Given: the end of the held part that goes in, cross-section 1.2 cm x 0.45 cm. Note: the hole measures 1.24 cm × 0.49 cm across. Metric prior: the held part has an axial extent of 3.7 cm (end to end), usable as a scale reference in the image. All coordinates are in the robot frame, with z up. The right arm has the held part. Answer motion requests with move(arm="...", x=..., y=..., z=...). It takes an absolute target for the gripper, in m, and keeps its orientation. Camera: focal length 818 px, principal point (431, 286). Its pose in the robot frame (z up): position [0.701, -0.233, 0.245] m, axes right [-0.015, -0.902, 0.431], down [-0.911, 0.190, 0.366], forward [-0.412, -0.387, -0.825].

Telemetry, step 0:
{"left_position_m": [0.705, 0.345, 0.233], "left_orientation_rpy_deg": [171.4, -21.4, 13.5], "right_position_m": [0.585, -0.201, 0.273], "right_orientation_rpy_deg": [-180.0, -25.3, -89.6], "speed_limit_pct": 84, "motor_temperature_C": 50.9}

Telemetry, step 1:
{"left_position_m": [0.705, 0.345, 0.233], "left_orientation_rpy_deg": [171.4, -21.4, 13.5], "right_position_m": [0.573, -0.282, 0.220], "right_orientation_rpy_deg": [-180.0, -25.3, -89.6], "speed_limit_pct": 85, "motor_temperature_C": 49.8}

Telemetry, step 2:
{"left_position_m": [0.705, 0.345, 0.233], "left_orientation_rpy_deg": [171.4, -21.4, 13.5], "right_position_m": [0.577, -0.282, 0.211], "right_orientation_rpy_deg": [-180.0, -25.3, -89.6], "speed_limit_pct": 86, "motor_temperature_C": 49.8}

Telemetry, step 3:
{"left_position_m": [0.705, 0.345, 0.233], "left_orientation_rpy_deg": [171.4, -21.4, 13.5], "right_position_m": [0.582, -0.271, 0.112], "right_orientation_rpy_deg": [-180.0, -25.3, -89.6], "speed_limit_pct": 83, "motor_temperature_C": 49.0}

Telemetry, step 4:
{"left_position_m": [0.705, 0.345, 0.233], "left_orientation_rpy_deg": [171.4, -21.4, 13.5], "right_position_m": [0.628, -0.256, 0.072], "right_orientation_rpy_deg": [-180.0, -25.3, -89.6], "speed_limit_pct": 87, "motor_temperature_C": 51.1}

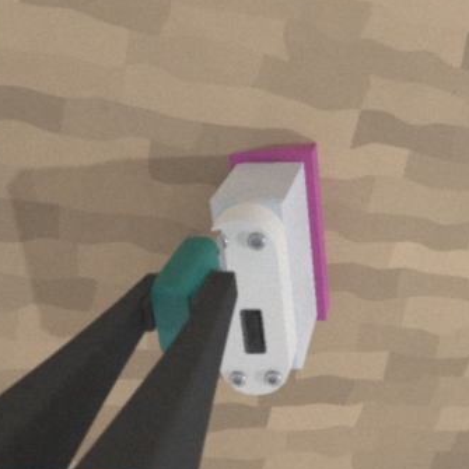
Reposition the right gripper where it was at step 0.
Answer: move(arm="right", x=0.585, y=-0.201, z=0.273)
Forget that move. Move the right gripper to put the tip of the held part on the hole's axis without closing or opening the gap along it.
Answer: move(arm="right", x=0.603, y=-0.261, z=0.074)
